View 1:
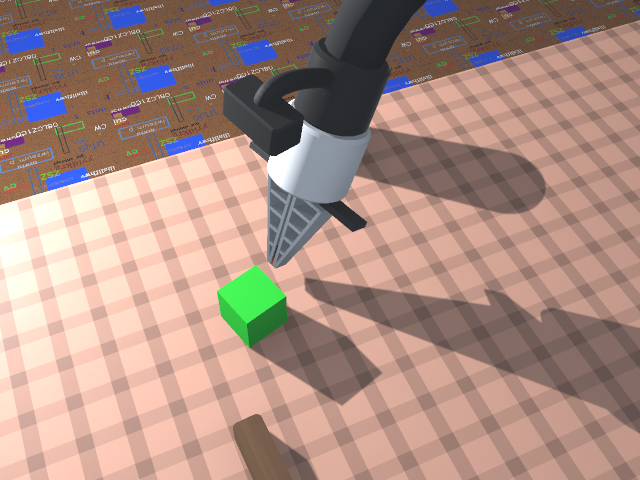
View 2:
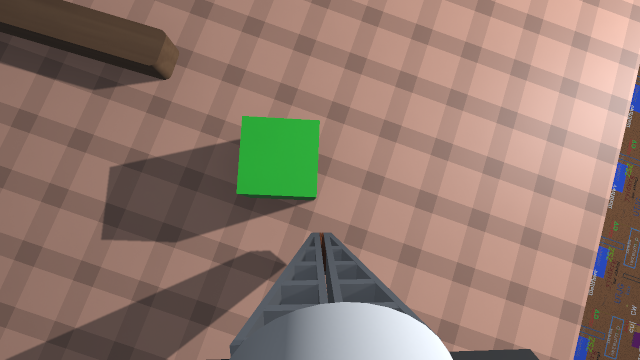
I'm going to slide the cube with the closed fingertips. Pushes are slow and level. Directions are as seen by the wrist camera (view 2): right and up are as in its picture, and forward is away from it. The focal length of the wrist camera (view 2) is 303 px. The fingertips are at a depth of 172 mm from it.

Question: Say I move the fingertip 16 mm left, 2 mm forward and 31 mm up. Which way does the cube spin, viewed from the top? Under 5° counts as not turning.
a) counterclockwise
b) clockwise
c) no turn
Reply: c

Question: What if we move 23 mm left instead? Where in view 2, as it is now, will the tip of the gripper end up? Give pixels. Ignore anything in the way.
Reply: (281, 242)

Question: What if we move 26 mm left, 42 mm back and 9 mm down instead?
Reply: (259, 283)

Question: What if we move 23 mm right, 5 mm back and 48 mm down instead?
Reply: (362, 332)
